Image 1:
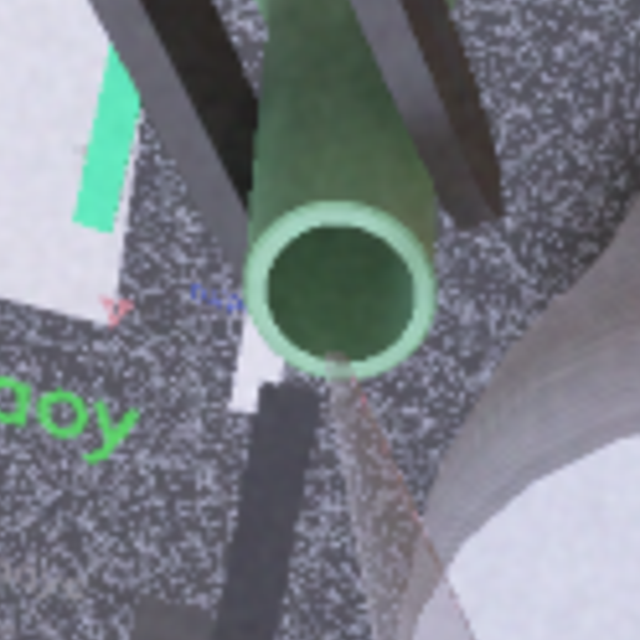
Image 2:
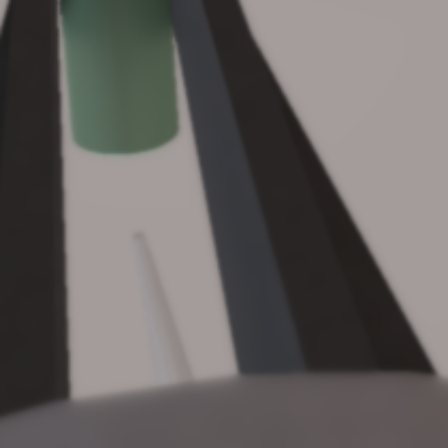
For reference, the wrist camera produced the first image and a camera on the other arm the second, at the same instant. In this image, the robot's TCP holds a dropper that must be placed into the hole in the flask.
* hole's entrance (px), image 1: (340, 294)
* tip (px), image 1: (336, 362)
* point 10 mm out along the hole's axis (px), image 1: (338, 358)
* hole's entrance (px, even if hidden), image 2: (125, 134)
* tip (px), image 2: (138, 235)
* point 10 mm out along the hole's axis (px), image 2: (131, 203)
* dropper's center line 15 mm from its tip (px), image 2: (160, 322)
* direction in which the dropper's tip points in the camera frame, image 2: [-0.20, -0.89, -0.40]
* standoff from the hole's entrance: 14 mm
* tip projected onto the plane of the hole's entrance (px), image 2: (130, 139)
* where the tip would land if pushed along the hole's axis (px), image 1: (339, 272)
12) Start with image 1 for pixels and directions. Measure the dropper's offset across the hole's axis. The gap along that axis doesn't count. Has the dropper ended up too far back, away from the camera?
No
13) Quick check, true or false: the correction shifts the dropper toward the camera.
False
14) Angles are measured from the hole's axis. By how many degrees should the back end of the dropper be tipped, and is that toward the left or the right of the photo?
10.7°, toward the left.
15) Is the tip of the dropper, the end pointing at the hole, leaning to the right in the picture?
No
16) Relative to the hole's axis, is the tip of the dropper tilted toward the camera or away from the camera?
toward
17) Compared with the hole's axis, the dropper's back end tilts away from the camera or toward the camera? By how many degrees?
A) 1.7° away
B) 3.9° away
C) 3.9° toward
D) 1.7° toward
B
